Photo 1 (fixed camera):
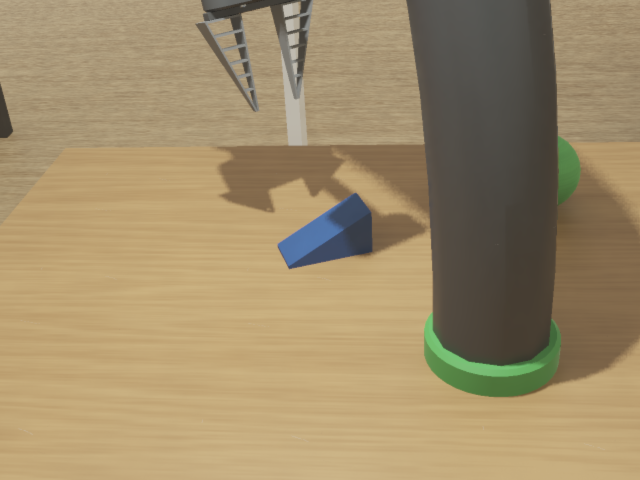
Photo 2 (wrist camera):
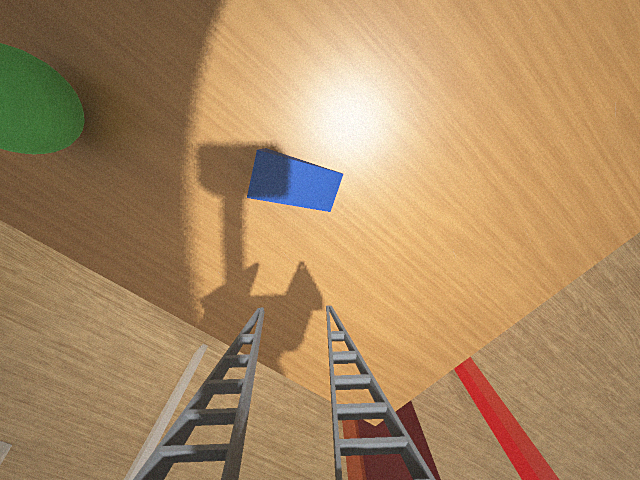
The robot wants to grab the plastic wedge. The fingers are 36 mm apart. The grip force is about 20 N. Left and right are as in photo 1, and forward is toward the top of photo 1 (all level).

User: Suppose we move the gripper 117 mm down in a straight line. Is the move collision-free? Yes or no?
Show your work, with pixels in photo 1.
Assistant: Path of the gripper's tip: (277, 104) to (287, 229)
Height above the table: 112 mm to -6 mm
After 111 mm, a finger hits the table at (267, 230).
Answer: No
